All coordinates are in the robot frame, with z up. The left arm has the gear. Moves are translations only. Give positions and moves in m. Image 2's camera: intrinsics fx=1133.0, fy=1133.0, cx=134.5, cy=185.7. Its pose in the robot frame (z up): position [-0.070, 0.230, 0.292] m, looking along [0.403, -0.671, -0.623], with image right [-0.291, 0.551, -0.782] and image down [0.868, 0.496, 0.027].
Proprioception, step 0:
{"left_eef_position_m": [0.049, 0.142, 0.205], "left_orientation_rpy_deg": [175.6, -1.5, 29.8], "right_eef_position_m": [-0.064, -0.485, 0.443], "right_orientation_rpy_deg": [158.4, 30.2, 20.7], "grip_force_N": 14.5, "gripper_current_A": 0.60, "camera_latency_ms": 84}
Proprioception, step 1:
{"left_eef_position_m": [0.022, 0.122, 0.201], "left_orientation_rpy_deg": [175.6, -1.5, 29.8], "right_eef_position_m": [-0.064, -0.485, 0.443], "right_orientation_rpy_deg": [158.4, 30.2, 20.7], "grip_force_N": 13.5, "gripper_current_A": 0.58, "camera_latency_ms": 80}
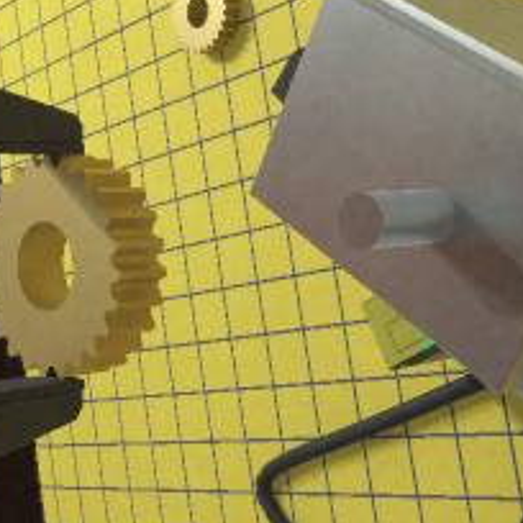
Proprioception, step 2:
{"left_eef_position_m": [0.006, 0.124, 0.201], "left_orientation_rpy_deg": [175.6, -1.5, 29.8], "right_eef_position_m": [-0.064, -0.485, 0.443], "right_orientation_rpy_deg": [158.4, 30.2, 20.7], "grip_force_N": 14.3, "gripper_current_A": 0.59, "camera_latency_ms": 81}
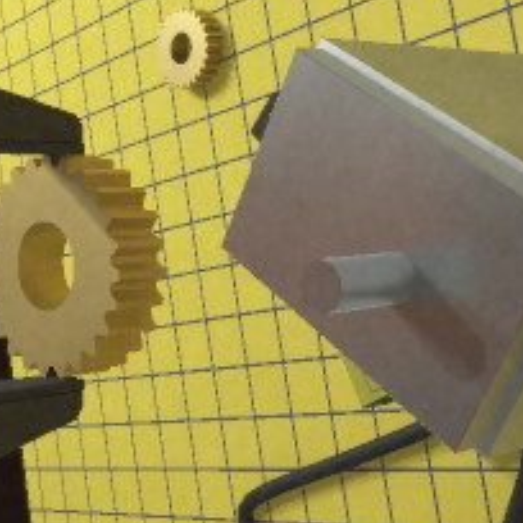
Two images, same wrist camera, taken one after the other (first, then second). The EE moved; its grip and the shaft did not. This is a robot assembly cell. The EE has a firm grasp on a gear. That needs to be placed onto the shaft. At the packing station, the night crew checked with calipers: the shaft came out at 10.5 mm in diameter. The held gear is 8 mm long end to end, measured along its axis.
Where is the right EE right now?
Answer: [-0.064, -0.485, 0.443]
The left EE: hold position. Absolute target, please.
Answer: [0.006, 0.124, 0.201]
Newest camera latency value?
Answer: 81 ms
